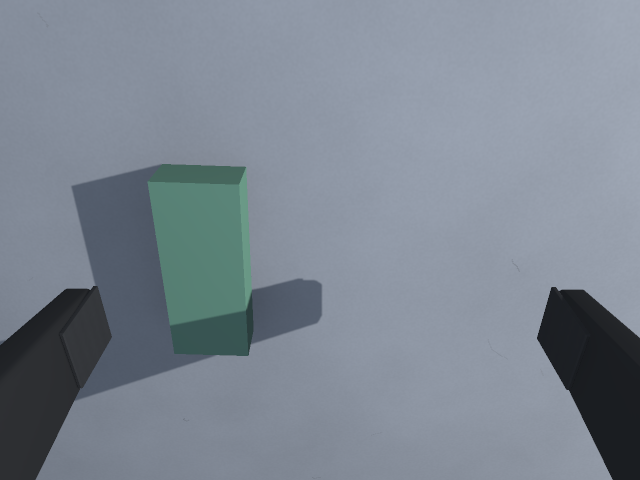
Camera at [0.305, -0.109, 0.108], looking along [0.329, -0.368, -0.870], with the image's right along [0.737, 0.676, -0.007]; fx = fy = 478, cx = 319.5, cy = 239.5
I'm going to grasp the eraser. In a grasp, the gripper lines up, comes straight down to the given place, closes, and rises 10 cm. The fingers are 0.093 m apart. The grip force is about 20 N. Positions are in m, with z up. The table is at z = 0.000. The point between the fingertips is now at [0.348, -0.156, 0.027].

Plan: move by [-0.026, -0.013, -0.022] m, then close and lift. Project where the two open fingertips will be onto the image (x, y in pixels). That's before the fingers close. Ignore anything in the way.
[18, 230] and [398, 230]

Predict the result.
It's held firmly, and lifts cleanly.
